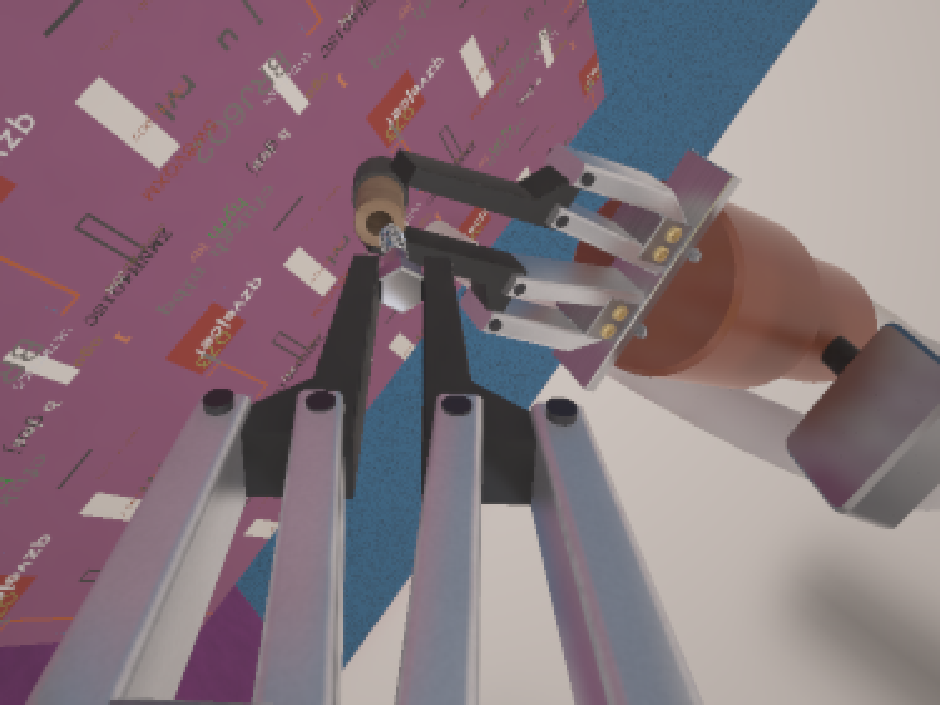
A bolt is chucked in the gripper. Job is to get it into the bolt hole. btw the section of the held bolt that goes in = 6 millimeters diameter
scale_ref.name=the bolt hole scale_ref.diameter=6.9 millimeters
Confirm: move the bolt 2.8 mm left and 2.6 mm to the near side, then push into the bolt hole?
No. Swing the bolt's back end 4° left, pivoting on its tip. Then make that move, and push it straight in.

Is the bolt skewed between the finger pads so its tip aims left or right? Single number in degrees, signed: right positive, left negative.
-7
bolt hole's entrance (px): (379, 223)
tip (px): (390, 235)
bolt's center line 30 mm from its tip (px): (401, 289)
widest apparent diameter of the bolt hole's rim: 28 px
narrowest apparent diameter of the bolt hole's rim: 25 px
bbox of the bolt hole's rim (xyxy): [365, 210, 393, 236]
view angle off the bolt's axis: 23°
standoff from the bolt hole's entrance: 1.0 mm
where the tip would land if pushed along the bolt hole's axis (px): (390, 233)
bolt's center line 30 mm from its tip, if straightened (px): (391, 290)
